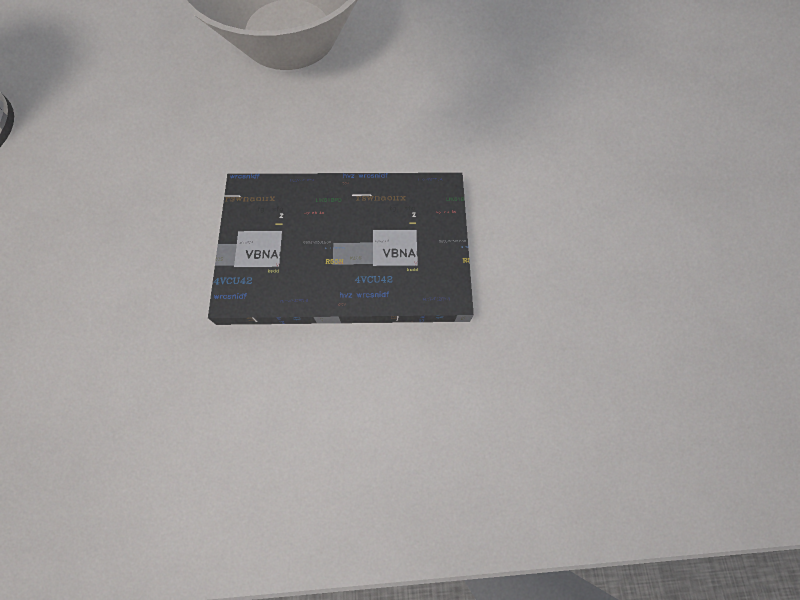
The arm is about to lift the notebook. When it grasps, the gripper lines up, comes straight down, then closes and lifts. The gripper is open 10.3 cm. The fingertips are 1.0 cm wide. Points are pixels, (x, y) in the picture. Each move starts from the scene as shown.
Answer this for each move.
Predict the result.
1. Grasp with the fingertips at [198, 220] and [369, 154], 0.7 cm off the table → It slips out as the fingers close.
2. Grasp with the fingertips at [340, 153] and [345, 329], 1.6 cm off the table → The fingers miss it, and close on air.
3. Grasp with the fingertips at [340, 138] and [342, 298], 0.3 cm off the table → A finger hits the notebook on the way in.
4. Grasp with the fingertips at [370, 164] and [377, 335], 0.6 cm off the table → It's held firmly, and lifts cleanly.
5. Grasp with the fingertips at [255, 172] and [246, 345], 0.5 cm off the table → It's held firmly, and lifts cleanly.
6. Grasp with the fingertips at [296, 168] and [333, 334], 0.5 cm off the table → It's held firmly, and lifts cleanly.
